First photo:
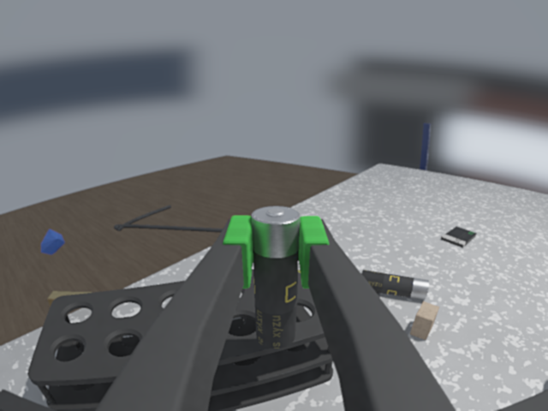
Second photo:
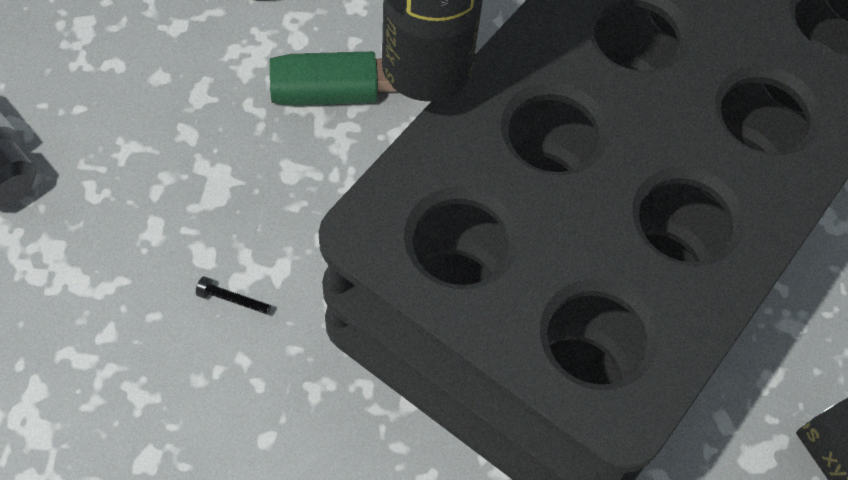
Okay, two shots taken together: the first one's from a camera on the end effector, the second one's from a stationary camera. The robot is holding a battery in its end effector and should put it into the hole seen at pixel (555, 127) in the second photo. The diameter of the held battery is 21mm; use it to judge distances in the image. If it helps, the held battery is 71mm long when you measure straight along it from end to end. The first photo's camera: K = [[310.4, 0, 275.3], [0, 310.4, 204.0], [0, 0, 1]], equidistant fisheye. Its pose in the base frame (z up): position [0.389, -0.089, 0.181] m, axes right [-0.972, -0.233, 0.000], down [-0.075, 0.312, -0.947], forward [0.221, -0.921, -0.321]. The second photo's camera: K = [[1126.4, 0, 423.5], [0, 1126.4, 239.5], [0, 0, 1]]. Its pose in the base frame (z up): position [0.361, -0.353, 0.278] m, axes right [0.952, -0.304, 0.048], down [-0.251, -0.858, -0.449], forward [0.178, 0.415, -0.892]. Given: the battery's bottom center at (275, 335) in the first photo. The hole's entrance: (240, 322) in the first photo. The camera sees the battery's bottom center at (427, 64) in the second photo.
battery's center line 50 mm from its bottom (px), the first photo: (275, 254)
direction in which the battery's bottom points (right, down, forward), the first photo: [0.00, 0.95, 0.32]
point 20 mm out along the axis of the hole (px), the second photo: (568, 79)
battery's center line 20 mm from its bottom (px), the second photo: (431, 9)
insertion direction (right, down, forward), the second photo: [-0.05, 0.45, 0.89]
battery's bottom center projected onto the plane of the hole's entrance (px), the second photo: (424, 92)
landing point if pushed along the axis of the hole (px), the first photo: (275, 350)

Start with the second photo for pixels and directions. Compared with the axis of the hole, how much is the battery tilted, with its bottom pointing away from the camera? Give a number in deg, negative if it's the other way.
0

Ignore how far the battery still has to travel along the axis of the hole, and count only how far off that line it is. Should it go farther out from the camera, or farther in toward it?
Farther in toward the camera, 3.6 mm.

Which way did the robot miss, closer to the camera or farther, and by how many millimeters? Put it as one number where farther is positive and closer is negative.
+3.6 mm

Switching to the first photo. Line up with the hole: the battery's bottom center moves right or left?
left

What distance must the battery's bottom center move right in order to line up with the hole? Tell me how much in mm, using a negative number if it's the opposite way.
-19.8
